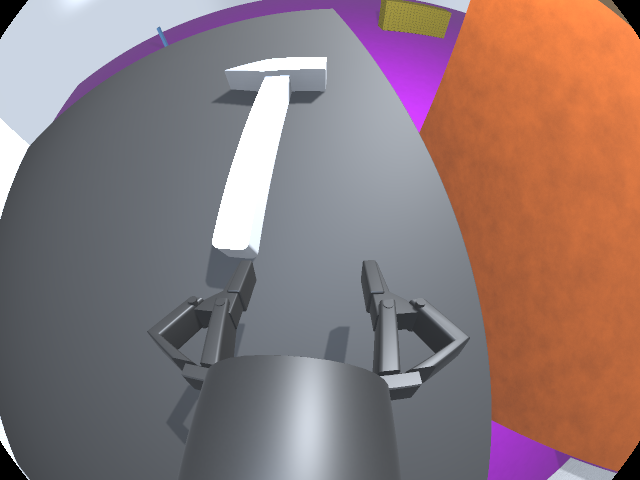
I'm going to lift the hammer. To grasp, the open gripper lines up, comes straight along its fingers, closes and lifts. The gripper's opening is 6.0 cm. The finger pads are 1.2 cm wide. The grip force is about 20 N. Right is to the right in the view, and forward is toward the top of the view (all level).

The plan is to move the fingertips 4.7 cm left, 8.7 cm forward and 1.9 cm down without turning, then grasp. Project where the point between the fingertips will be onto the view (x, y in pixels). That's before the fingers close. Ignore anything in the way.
[252, 166]

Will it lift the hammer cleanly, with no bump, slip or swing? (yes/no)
no
